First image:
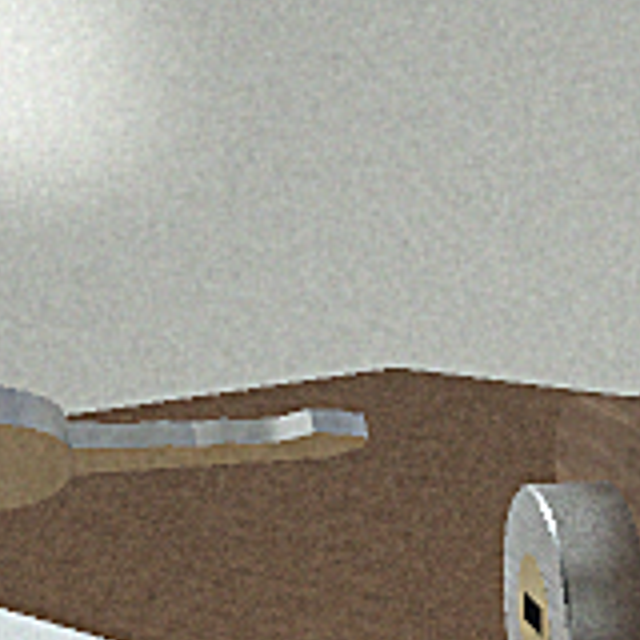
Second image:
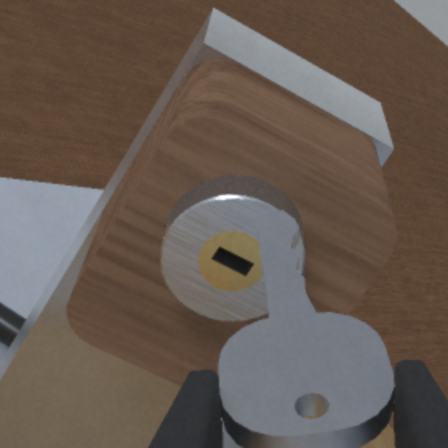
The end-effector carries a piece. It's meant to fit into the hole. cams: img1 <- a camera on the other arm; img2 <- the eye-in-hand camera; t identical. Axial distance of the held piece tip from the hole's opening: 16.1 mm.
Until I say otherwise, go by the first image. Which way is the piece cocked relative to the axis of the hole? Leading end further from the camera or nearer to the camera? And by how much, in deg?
6 degrees further
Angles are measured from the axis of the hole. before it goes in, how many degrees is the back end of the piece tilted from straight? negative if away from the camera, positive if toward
+6°
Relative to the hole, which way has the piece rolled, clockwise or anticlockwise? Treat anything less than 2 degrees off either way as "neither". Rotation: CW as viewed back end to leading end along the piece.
Anticlockwise
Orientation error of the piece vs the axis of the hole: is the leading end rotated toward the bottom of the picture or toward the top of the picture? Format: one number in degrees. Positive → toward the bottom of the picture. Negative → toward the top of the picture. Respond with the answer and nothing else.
-1
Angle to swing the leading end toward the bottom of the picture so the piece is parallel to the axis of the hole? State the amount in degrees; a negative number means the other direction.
1
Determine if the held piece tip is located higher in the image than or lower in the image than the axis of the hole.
Higher
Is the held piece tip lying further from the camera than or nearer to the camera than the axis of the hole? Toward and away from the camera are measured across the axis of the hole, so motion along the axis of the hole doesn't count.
Nearer
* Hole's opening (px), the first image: (533, 613)
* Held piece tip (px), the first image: (363, 430)
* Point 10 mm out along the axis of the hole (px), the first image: (437, 622)
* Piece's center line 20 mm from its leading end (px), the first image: (150, 443)
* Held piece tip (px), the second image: (276, 216)
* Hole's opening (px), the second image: (232, 261)
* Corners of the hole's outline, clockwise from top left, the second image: (219, 245), (254, 263), (246, 276), (210, 259)
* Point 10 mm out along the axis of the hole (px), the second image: (229, 292)
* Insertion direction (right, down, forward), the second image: [-0.07, -0.32, 0.95]
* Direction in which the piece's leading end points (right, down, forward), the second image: [-0.16, -0.36, 0.92]
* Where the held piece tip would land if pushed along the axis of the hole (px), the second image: (276, 172)
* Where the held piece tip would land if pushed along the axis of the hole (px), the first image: (524, 423)
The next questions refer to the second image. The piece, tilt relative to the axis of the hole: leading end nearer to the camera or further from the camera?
Nearer
